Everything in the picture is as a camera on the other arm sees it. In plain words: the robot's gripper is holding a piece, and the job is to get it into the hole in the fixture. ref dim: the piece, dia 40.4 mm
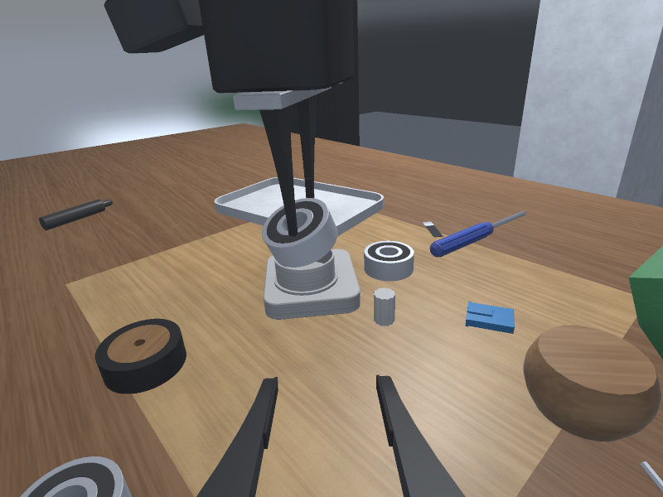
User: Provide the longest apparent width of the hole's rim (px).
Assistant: 57 px
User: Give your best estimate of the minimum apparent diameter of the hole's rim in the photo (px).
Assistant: 26 px
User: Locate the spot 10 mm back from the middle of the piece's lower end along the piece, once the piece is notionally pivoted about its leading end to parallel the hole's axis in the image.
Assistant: [303, 225]
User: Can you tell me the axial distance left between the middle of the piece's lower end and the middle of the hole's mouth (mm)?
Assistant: 32.8 mm
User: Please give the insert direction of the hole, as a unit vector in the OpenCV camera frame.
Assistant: [0.05, 0.90, 0.43]
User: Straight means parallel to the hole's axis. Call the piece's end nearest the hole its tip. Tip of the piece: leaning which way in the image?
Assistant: Right
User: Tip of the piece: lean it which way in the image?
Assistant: Left
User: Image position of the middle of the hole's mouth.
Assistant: [304, 255]
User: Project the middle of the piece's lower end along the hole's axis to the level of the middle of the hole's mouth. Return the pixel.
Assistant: [309, 288]
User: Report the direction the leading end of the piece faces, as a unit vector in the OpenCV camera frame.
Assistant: [0.33, 0.69, 0.64]
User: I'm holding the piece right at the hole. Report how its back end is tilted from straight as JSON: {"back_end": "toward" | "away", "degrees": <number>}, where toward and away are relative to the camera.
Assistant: {"back_end": "toward", "degrees": 16}
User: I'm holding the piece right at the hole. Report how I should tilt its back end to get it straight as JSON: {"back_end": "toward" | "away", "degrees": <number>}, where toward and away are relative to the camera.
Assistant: {"back_end": "away", "degrees": 16}
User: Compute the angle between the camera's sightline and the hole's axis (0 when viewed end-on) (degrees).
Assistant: 63°
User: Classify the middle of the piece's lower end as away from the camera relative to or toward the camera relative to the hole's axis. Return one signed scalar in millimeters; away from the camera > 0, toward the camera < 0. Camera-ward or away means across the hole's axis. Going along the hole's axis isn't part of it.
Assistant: -46.7
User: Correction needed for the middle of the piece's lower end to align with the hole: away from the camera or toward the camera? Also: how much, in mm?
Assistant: away, 46.7 mm
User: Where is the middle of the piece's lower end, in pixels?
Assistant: [305, 241]
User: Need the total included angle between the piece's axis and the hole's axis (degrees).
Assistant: 24°
